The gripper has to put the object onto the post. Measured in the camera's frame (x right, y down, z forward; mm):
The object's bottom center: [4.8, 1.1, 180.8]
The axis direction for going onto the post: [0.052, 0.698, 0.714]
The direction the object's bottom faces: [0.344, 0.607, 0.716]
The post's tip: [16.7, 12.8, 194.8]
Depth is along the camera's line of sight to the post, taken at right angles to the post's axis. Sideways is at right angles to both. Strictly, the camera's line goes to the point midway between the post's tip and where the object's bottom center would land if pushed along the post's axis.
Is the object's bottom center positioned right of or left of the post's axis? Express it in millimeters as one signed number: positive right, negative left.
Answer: -10.9

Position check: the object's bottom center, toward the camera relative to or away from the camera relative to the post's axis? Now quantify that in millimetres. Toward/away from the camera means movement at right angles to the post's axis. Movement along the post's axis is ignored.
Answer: Toward, 1.7 mm

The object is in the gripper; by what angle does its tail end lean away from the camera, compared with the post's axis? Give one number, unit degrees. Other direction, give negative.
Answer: -4.5

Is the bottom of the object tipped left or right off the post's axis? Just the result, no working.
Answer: Right
